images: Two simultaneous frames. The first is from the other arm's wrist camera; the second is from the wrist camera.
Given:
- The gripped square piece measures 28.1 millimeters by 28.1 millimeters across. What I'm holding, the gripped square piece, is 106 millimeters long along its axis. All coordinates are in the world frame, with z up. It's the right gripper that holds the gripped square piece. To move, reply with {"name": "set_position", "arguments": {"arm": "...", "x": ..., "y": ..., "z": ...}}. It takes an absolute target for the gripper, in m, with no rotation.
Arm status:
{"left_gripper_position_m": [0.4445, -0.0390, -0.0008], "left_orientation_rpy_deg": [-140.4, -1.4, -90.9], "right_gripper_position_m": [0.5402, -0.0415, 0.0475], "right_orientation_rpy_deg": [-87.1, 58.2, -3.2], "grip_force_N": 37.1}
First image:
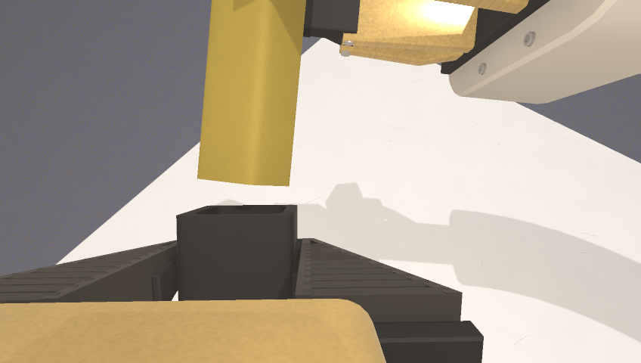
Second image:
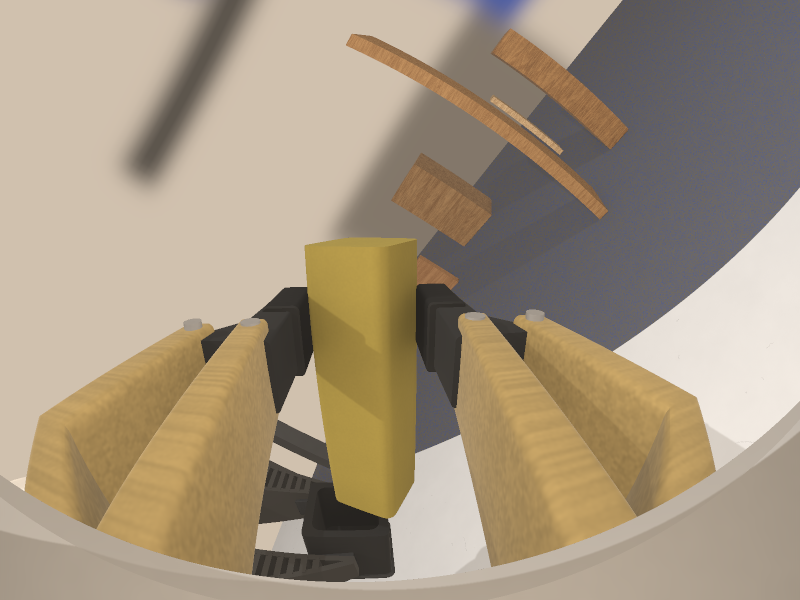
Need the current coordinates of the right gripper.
[0.5402, -0.0415, 0.0475]
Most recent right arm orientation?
[-87.1, 58.2, -3.2]
